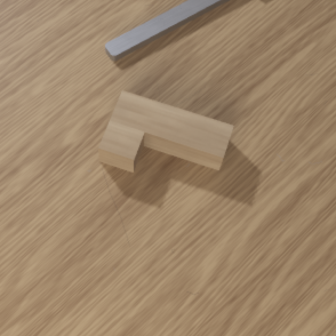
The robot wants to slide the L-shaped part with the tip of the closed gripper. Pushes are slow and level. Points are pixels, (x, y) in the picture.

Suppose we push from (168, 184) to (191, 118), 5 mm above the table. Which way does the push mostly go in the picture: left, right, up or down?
up

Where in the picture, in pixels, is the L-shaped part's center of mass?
(160, 133)

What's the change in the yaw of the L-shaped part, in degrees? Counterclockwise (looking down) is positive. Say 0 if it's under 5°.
48
